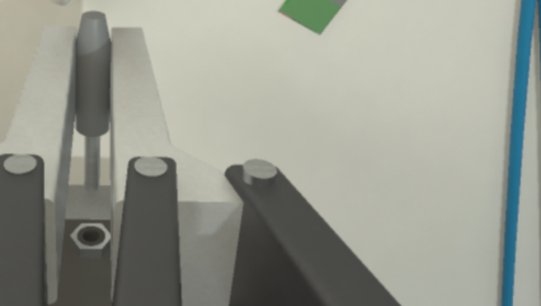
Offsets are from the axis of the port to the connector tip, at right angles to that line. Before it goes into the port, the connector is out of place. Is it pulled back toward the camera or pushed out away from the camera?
Pushed out
